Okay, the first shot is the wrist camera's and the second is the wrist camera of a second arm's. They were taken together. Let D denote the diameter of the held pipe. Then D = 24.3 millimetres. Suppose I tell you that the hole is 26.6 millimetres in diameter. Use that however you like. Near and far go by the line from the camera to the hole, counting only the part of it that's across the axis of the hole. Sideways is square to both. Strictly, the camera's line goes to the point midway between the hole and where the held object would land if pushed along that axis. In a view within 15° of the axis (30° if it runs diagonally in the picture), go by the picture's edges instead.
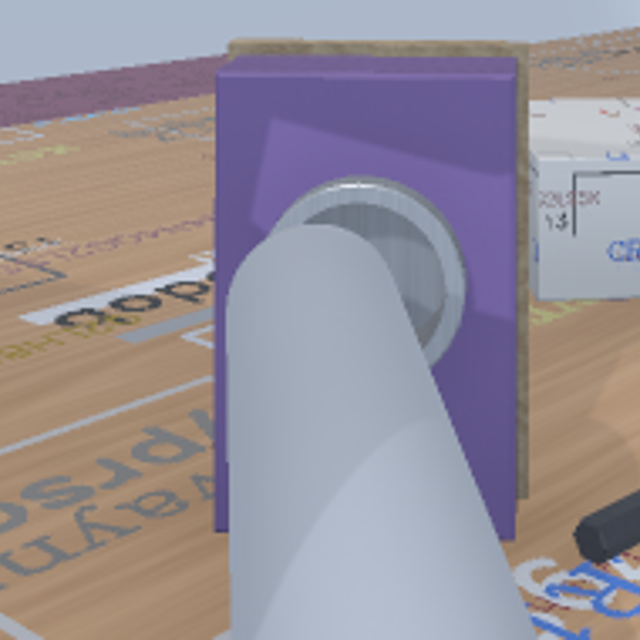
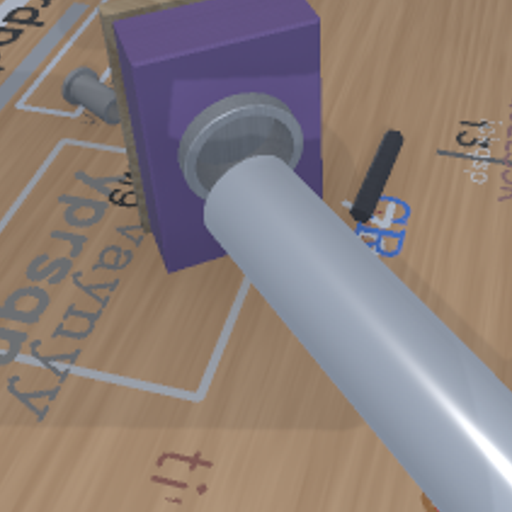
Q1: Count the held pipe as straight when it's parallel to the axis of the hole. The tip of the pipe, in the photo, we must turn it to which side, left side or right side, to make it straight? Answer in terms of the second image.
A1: right
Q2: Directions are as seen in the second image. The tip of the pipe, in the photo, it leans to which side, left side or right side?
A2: left
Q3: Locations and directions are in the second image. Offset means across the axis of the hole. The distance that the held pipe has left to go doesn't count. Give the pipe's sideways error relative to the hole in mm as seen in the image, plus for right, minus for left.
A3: -4 mm
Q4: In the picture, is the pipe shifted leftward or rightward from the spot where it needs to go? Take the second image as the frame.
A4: It's shifted leftward.
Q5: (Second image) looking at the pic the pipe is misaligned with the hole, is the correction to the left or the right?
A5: to the right
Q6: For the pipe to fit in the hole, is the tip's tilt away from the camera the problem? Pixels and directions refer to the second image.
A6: No
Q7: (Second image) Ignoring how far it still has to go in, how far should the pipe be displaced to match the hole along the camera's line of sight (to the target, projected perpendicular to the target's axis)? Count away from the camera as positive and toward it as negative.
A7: +3 mm
